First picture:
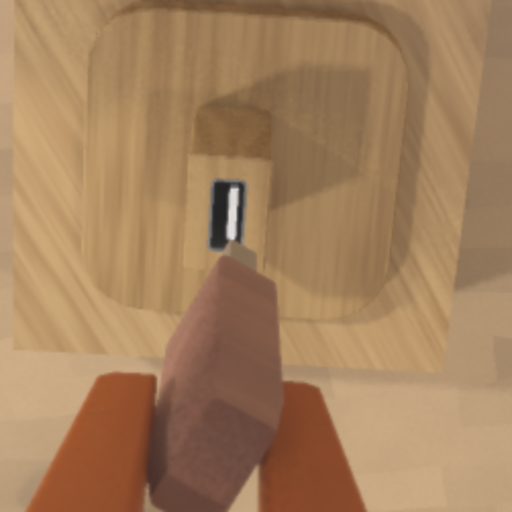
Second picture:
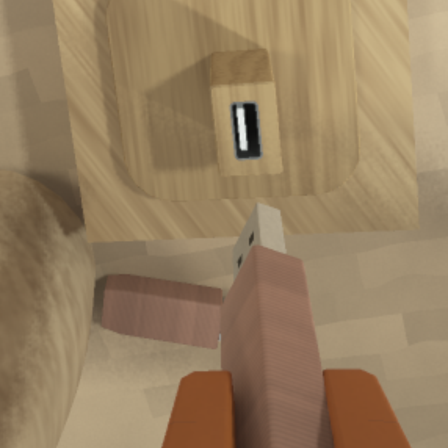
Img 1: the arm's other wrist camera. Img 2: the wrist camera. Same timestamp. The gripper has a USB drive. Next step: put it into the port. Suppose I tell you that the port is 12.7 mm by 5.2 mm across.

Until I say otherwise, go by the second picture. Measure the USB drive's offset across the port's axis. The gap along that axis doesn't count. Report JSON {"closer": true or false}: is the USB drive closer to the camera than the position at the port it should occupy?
{"closer": false}
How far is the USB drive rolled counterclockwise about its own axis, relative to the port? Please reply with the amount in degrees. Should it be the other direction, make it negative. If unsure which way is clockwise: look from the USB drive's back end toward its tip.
-26.7
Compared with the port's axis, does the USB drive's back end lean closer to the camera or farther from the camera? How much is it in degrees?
farther, 8.9°
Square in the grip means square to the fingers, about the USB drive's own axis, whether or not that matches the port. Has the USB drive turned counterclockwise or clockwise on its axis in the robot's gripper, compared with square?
clockwise
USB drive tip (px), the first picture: (223, 280)
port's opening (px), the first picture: (227, 215)
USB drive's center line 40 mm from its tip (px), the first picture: (215, 423)
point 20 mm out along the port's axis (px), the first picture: (224, 278)
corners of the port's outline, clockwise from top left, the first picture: (213, 180), (244, 182), (240, 250), (209, 248)
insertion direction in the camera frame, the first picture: [-0.01, -0.29, 0.96]
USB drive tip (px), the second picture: (255, 230)
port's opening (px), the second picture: (246, 130)
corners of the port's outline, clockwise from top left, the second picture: (231, 104), (255, 102), (260, 157), (237, 158)
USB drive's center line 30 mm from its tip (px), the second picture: (270, 388)
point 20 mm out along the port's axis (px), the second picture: (250, 178)
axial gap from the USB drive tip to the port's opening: 28.7 mm
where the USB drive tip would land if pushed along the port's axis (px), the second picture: (249, 152)
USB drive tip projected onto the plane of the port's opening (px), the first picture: (227, 188)
